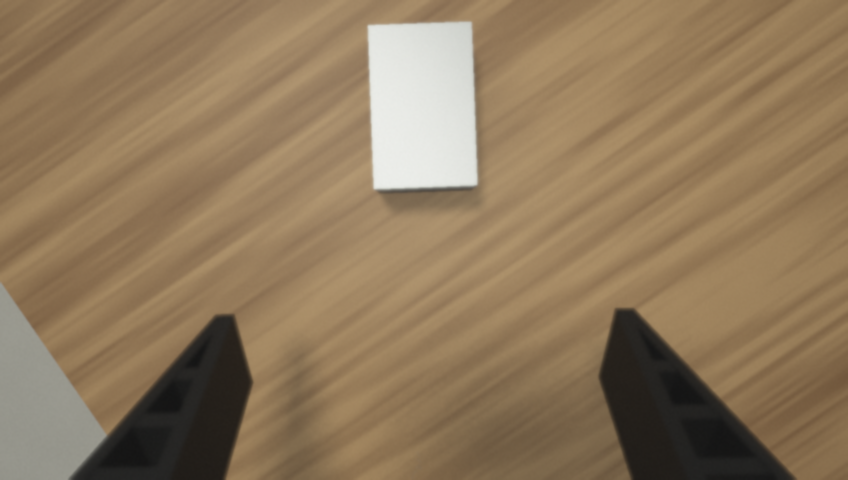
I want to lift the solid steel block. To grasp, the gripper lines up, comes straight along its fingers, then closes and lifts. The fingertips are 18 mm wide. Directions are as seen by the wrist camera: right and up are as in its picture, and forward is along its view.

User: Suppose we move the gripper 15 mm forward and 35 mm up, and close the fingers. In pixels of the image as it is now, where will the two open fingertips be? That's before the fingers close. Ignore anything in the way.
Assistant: [268, 168] and [583, 163]

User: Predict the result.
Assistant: It's held firmly, and lifts cleanly.

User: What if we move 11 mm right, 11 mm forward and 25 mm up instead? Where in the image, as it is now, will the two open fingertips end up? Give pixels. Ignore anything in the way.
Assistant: [318, 214] and [645, 209]

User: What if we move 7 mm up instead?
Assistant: [244, 312] and [606, 306]

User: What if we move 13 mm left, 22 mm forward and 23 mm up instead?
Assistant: [216, 225] and [515, 220]

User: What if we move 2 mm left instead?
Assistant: [234, 349] and [595, 343]

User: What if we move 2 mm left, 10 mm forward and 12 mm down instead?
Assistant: [252, 399] and [582, 394]
